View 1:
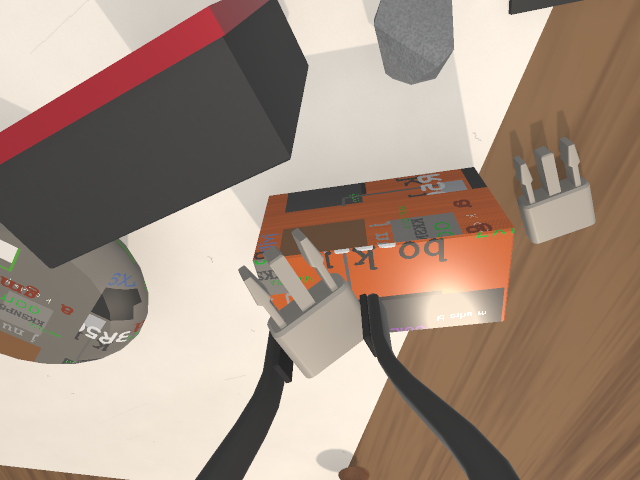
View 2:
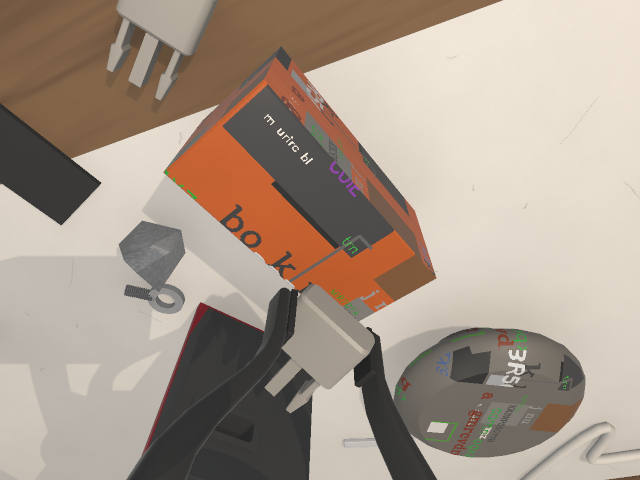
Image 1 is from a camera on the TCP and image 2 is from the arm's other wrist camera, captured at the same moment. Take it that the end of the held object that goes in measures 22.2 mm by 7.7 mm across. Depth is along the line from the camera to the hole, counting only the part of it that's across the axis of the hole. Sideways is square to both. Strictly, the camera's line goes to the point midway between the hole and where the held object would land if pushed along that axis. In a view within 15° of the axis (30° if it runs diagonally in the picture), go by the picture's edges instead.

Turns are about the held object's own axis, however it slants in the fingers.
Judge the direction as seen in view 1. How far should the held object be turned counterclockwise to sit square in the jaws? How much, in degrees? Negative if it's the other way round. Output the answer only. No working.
-26
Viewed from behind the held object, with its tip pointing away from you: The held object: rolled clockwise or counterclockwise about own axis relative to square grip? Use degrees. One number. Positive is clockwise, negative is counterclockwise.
26
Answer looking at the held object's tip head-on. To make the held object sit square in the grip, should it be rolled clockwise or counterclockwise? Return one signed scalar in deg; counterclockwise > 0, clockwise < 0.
-26
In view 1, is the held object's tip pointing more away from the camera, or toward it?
Toward
